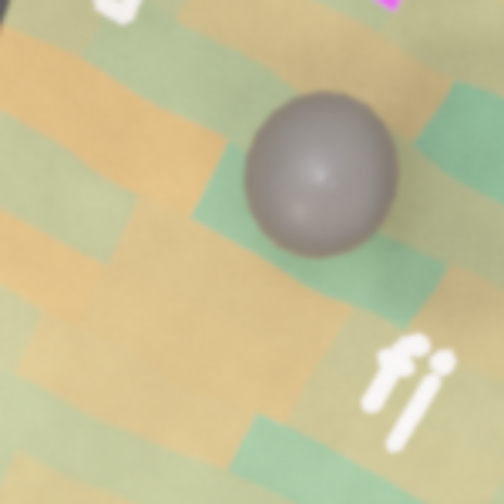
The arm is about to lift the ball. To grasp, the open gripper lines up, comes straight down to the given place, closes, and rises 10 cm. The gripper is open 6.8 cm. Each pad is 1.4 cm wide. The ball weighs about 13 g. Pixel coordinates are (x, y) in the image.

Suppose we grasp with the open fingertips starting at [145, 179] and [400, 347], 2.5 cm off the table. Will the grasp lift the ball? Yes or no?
No
